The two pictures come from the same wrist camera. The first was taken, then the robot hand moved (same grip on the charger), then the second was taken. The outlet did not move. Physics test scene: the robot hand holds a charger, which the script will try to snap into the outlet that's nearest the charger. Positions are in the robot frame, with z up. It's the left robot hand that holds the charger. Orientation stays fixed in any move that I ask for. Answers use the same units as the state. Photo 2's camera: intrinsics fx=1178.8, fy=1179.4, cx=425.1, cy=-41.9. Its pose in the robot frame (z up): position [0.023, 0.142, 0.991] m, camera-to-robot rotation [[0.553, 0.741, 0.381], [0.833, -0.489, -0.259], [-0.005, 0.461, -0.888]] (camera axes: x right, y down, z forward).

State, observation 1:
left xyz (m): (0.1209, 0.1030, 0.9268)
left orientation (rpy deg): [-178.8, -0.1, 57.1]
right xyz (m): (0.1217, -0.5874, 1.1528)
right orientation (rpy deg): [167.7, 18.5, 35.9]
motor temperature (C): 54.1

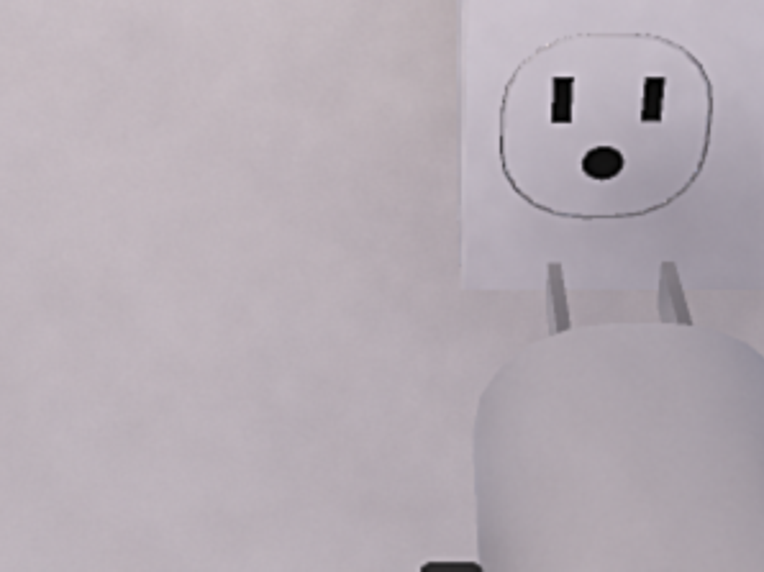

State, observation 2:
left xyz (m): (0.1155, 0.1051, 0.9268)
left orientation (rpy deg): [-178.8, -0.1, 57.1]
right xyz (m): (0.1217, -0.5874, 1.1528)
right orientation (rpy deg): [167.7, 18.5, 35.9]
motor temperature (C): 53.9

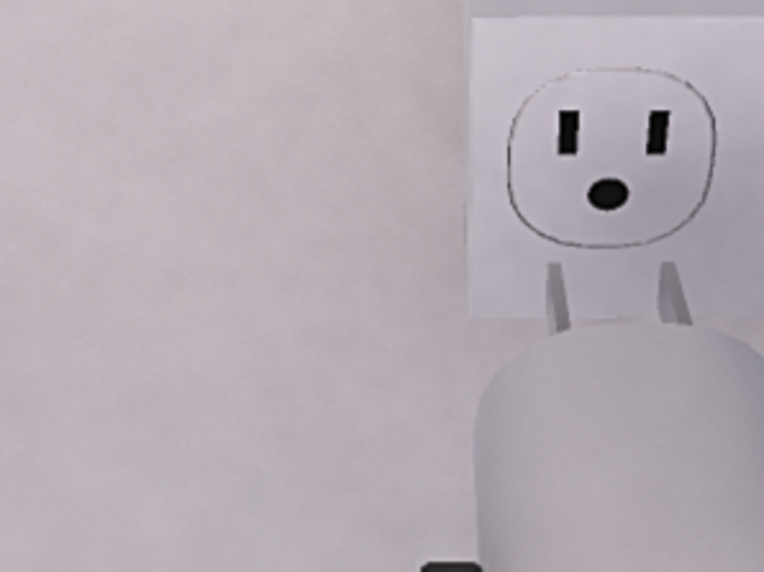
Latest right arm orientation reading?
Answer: [167.7, 18.5, 35.9]
